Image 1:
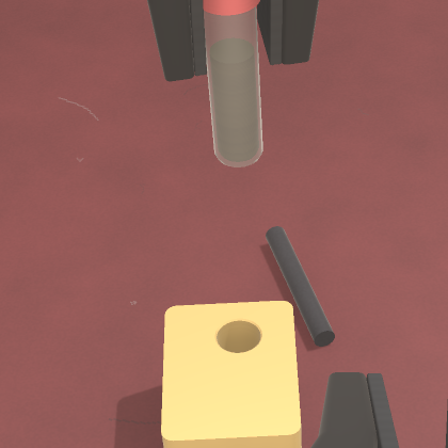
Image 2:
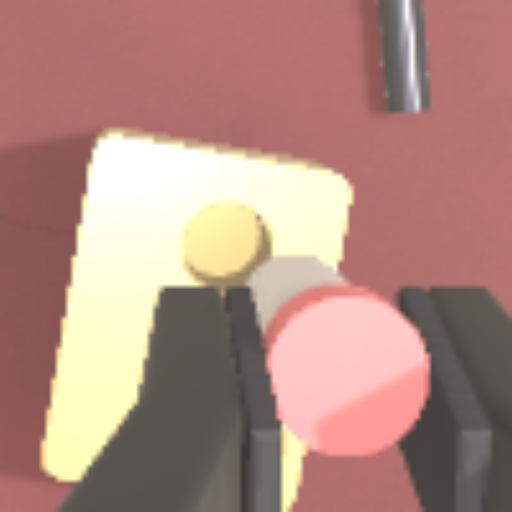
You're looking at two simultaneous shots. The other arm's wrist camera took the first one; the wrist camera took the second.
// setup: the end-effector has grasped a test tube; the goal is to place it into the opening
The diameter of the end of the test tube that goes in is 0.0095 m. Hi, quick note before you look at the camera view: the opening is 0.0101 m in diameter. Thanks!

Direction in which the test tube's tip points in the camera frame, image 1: [0.02, 0.65, 0.76]
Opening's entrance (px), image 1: [238, 335]
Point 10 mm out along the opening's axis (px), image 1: [236, 304]
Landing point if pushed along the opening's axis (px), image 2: [253, 250]
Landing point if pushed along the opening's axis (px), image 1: [251, 333]
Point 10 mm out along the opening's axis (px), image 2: [233, 257]
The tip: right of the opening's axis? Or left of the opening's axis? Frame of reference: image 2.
Right
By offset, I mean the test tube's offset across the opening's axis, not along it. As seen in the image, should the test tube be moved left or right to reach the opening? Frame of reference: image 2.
Left
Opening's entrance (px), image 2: [227, 248]
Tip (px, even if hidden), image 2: [294, 304]
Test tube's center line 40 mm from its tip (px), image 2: [345, 373]
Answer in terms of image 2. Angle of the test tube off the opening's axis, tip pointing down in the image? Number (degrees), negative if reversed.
0
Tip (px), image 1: [238, 153]
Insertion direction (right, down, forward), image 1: [0.02, 0.65, 0.76]
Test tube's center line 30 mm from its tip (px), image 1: [229, 16]
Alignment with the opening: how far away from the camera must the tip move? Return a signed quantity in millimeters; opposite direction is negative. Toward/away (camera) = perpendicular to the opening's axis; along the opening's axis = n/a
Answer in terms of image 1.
0
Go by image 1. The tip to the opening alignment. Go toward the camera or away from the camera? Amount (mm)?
0 mm
